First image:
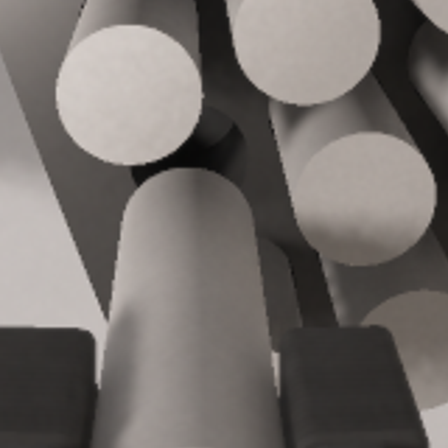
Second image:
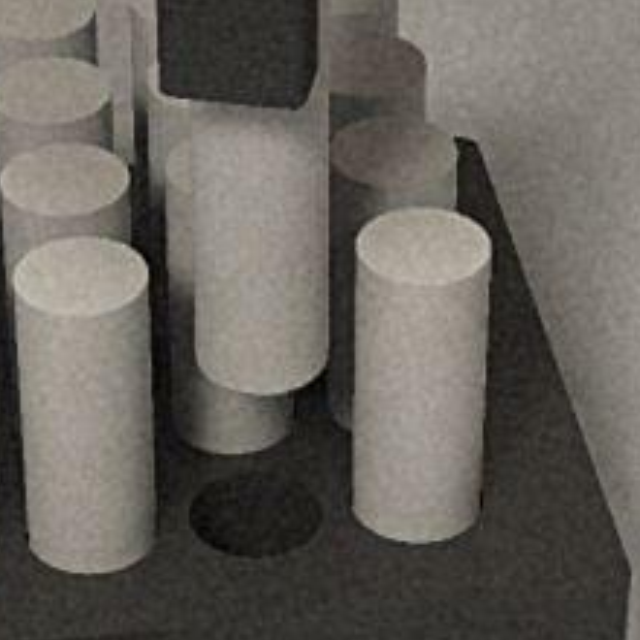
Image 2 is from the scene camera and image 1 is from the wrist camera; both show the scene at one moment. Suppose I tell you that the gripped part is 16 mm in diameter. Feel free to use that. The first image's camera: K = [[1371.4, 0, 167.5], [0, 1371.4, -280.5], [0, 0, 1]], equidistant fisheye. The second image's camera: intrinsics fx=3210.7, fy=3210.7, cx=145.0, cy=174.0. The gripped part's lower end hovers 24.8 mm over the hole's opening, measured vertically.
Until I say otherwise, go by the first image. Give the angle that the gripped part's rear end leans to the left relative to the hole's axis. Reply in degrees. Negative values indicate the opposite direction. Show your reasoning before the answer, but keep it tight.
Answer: Tip at [187, 226]
50 mm back along its center line: [187, 412]
If it were straight, that would be at [191, 412]
The difference has a component of 3.5 px to the left
At about 11.43 px/mm, that's 3.5 / 11.43 = 0.3 mm
Its rear end leans asin(0.3 / 50) = 0° that way
=> 0
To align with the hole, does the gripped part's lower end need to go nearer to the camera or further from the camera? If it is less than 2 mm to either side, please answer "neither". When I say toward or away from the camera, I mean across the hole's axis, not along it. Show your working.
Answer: The first image: tip at [187, 226], hole at [189, 159]
The second image: tip at [261, 359], hole at [255, 514]
Let g be the gap along the axis, d the offset away from the first image's camera, and s the offset to the right in the first image
s ≈ -0.3 mm
In the first image it looks 8.3 mm out along the axis: 0.29 g + 0.96 d = 8.3
In the second image it looks 18.6 mm out along the axis: 0.76 g - 0.12 d + 0.64 s = 18.6
Solving: g = 24.9 mm, d = 1.1 mm
=> neither
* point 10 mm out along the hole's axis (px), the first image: [189, 181]
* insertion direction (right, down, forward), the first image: [0.01, 0.02, 1.00]
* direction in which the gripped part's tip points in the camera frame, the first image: [0.01, 0.02, 1.00]
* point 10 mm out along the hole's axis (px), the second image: [254, 452]
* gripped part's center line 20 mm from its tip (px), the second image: [260, 224]
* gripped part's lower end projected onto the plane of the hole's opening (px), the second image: [262, 516]
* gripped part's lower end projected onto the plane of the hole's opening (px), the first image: [186, 166]
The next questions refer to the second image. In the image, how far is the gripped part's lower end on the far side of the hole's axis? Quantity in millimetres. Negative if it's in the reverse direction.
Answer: -0.5
